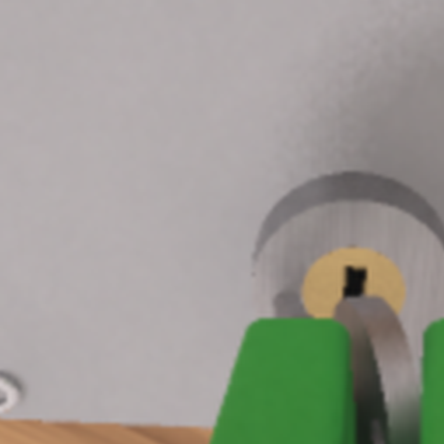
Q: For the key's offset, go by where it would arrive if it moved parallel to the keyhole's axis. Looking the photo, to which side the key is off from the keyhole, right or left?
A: Left

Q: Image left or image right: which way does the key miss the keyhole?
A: Image left

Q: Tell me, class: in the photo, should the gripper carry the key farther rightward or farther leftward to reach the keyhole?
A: It should carry it farther rightward.

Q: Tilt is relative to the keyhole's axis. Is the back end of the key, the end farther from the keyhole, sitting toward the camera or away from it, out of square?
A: Toward the camera

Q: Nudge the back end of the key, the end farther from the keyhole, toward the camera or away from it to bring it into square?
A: Away from it

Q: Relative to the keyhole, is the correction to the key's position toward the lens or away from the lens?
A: Toward the lens

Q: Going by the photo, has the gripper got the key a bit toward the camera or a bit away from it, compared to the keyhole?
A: A bit away from the camera, 0.8 mm.

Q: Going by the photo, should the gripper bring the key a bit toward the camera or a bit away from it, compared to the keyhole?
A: A bit toward the camera, 0.8 mm.

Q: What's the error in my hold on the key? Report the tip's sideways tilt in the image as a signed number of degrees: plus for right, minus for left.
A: -13°
